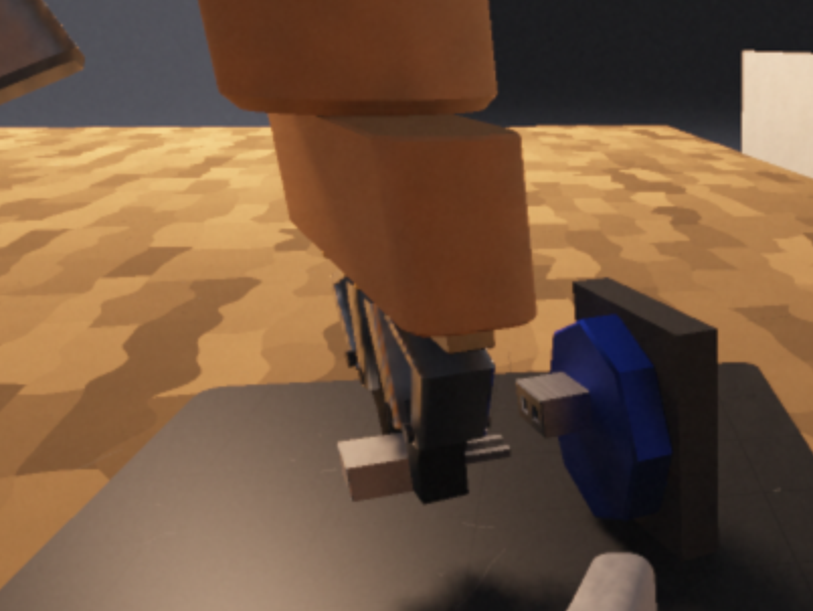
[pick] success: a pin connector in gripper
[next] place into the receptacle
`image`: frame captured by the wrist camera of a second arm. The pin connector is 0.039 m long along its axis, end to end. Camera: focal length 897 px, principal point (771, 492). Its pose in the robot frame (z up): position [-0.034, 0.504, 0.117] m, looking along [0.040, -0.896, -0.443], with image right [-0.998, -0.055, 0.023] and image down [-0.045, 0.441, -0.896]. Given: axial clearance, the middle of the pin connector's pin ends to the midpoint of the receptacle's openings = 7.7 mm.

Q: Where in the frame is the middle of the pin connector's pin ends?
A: (505, 445)

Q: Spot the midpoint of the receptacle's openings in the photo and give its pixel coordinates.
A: (529, 409)

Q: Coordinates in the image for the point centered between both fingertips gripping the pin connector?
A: (425, 471)

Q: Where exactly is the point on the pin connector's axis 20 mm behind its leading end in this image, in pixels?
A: (426, 458)

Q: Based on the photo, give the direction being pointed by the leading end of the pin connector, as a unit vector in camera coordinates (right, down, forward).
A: [0.87, -0.19, 0.46]

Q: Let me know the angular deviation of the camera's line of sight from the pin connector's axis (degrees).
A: 78

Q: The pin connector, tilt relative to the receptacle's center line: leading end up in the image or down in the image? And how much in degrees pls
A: 3° down

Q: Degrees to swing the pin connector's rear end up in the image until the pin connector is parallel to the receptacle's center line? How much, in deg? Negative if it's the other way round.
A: -3

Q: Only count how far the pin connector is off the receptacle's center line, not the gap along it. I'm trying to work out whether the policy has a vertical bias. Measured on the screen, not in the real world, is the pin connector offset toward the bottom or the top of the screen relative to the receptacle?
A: Bottom

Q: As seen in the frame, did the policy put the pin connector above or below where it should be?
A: Below

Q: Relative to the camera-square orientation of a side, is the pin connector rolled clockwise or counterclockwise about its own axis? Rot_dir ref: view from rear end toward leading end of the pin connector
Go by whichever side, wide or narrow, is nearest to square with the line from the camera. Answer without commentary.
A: Clockwise

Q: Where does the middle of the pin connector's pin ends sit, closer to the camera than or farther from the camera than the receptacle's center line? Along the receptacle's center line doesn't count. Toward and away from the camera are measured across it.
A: Farther

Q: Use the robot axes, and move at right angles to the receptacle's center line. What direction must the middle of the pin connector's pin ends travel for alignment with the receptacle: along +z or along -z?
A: +z

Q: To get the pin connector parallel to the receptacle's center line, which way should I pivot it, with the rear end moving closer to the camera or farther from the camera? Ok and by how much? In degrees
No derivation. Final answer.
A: 4° closer

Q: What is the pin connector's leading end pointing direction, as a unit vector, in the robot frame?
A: [-0.84, -0.55, -0.02]

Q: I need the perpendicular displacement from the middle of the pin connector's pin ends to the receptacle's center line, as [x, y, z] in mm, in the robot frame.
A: [0.3, -0.4, 8.6]

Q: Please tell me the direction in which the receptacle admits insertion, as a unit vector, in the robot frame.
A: [-0.79, -0.61, 0.00]
